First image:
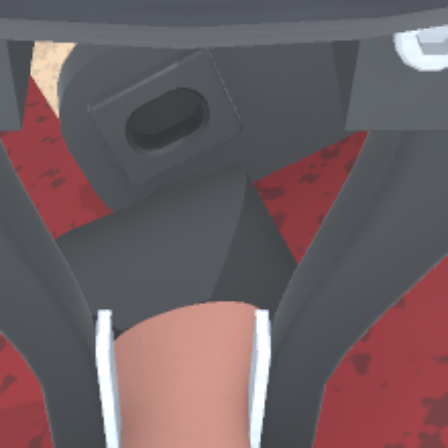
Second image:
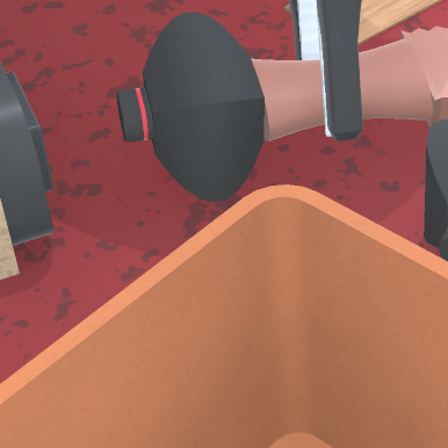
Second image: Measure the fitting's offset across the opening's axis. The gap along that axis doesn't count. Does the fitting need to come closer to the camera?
Yes.

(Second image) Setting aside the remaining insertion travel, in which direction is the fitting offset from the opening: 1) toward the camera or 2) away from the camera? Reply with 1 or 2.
2

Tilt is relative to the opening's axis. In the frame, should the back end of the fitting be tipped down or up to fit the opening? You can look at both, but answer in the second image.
up

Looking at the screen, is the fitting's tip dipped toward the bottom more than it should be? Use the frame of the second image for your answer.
No

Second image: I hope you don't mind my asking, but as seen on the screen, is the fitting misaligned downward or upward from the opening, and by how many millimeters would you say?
Downward, 2.4 mm

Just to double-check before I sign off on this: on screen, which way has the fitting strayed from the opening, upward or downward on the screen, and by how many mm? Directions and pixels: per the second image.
Downward, 2.4 mm

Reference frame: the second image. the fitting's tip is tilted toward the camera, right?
no

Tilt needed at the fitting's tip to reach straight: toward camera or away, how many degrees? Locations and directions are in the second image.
Toward, 6°
